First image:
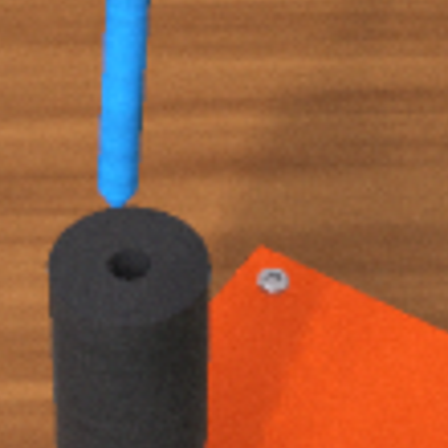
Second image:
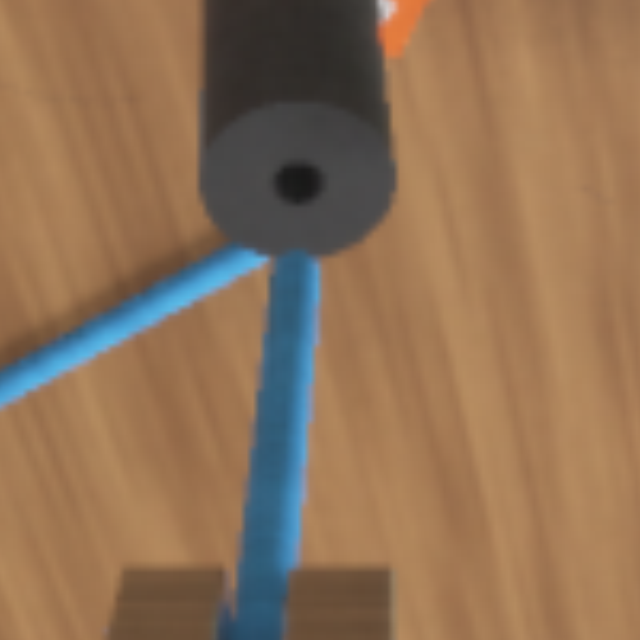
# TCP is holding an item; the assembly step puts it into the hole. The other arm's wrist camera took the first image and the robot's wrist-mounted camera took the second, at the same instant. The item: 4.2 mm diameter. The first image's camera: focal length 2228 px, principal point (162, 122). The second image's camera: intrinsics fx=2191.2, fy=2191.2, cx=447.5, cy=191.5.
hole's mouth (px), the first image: (129, 264)
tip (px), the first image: (116, 204)
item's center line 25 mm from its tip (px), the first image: (127, 7)
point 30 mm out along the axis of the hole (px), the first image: (127, 50)
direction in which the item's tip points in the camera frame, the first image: [-0.06, 0.78, 0.63]
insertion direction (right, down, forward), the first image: [0.00, 0.73, 0.68]
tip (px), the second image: (297, 255)
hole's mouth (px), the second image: (298, 183)
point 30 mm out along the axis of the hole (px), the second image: (308, 415)
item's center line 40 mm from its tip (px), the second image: (264, 593)
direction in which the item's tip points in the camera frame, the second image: [0.00, -0.56, 0.83]
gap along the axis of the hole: 8 mm
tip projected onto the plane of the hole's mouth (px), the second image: (294, 195)
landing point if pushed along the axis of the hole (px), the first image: (117, 260)
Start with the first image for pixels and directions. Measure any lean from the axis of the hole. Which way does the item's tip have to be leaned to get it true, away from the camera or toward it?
Away
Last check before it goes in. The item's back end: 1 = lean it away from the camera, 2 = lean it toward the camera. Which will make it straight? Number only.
2
